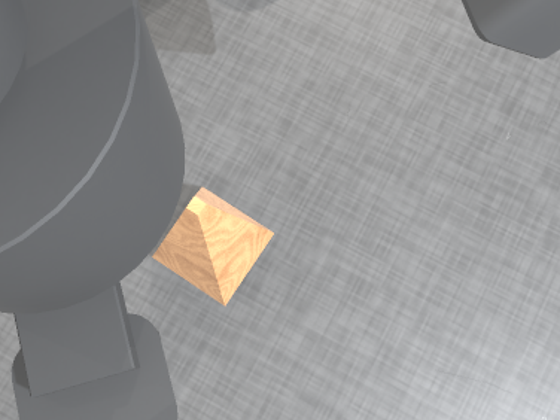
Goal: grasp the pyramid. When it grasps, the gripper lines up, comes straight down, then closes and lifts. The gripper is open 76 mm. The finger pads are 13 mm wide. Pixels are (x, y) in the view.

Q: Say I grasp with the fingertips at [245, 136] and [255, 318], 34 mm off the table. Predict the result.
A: It slips out as the fingers close.
